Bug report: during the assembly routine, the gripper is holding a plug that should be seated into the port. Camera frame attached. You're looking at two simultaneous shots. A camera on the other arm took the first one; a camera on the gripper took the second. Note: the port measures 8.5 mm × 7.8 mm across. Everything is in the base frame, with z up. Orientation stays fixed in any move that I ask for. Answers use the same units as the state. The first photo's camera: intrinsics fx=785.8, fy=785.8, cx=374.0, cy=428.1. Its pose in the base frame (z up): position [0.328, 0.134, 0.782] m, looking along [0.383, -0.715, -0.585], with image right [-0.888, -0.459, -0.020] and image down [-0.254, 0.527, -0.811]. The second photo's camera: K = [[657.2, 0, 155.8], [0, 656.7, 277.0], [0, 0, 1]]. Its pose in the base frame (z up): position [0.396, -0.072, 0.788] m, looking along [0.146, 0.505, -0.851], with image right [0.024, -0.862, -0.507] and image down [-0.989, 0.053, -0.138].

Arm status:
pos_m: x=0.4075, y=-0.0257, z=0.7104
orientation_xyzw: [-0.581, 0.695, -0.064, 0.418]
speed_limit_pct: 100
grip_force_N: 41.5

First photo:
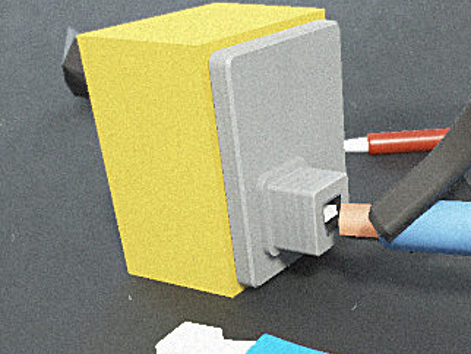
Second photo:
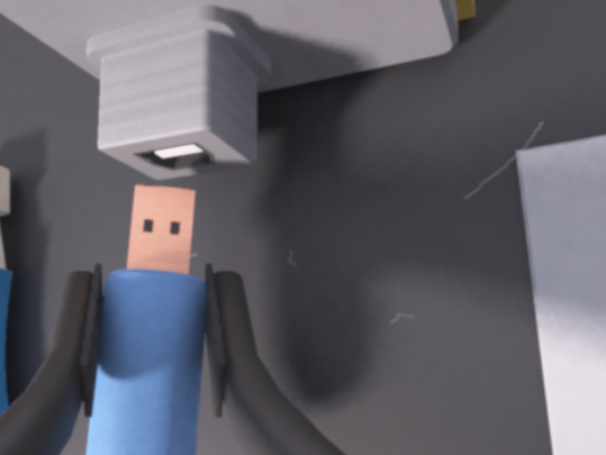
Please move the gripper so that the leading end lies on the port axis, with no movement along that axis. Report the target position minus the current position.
x=0.0000, y=-0.0023, z=0.0002
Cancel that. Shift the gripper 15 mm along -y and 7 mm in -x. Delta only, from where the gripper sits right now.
x=-0.0070, y=-0.0150, z=0.0000
